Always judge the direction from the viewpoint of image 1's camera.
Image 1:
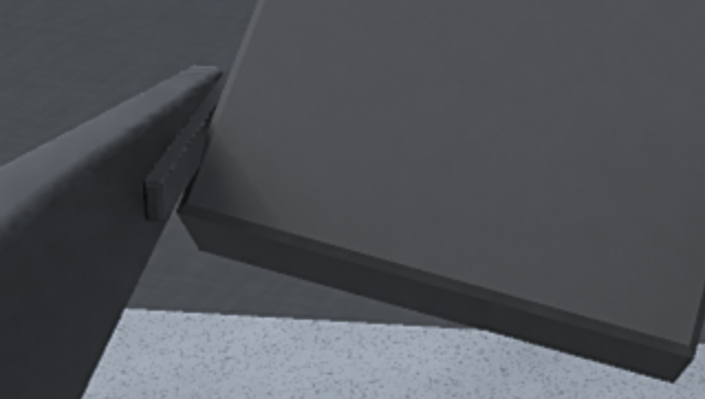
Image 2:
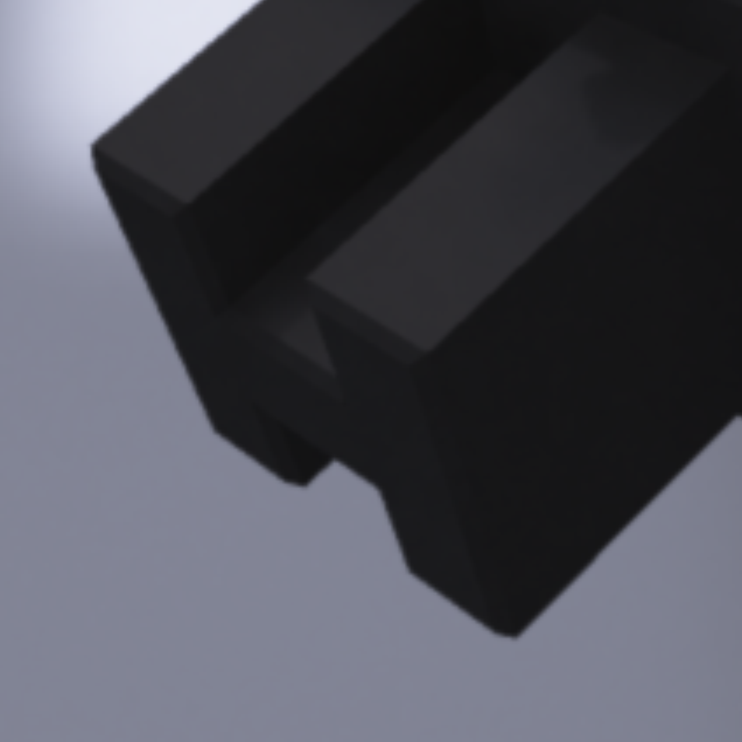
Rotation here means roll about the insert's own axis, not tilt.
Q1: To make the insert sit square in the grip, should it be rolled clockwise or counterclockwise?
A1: Counterclockwise
